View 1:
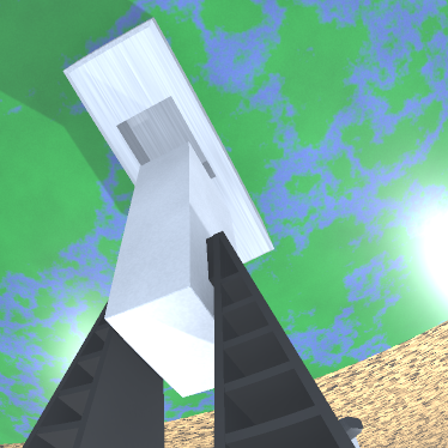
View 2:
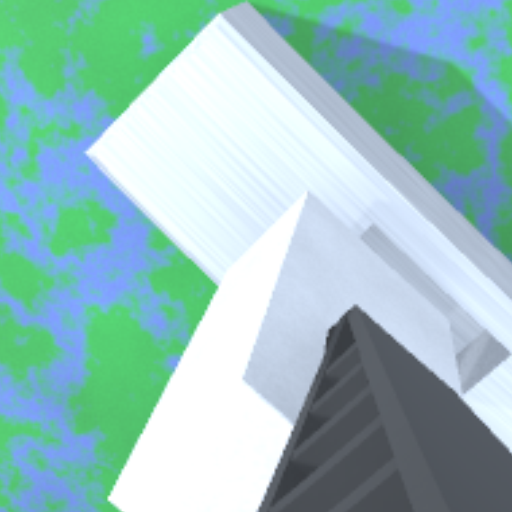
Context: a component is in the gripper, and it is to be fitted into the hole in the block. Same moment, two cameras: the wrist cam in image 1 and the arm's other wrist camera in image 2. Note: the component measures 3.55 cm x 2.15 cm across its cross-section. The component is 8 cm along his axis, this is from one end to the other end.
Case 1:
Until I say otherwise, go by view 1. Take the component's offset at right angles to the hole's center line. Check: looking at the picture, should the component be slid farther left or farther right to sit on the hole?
Farther left
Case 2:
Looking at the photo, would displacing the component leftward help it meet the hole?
Yes
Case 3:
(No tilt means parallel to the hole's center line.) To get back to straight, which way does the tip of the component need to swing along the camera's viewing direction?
Away from the camera
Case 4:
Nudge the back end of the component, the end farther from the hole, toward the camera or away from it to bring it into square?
Toward the camera
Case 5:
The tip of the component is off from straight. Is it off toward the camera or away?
toward
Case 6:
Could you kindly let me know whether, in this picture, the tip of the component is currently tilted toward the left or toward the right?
The tip is tilted toward the right.
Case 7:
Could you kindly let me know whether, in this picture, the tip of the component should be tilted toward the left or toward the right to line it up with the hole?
The tip should be tilted toward the left.
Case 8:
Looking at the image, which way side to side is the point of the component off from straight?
Right
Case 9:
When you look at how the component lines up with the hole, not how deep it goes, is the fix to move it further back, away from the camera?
No
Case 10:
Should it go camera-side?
Yes.
